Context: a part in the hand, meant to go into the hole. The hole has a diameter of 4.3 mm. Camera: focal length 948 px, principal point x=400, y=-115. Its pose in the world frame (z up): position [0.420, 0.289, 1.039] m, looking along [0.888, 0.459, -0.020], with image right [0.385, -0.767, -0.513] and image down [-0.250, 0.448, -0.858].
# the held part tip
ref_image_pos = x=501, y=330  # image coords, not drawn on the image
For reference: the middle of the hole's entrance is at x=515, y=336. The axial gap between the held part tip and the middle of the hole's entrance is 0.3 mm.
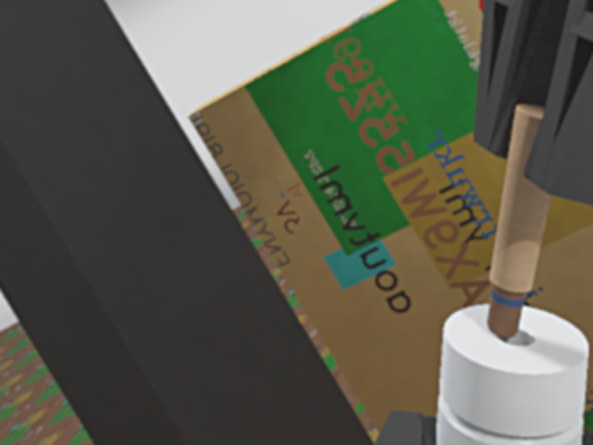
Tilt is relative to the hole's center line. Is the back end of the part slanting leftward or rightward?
It slants rightward.
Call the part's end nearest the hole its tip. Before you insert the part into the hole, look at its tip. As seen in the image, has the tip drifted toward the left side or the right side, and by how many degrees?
The left side, 6 degrees
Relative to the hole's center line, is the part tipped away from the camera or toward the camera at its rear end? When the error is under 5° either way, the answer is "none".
none
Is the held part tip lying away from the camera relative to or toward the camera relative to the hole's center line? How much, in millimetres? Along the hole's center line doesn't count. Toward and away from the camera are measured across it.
0.5 mm away
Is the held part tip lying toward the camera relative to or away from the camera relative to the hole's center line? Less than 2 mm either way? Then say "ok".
ok
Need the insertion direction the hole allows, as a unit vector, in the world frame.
[-0.27, 0.51, -0.82]
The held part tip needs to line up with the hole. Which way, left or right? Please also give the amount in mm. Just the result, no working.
1.6 mm right
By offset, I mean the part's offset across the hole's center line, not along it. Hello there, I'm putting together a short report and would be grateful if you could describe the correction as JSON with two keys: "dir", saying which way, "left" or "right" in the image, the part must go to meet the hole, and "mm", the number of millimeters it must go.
{"dir": "right", "mm": 1.6}
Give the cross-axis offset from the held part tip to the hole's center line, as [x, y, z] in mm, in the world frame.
[-0.1, -1.5, -0.9]
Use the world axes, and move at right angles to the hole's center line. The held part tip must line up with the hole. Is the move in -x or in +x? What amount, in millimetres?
0.1 mm -x
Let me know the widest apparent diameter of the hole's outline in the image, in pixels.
38
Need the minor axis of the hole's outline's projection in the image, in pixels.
17
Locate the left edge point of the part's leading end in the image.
x=487, y=326
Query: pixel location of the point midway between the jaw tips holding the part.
x=539, y=174
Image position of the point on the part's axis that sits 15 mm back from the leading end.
x=525, y=204
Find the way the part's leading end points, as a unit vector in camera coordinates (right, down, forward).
[-0.18, 0.98, 0.02]
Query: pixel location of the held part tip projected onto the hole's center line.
x=515, y=334
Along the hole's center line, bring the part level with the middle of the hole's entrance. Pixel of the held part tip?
x=501, y=332
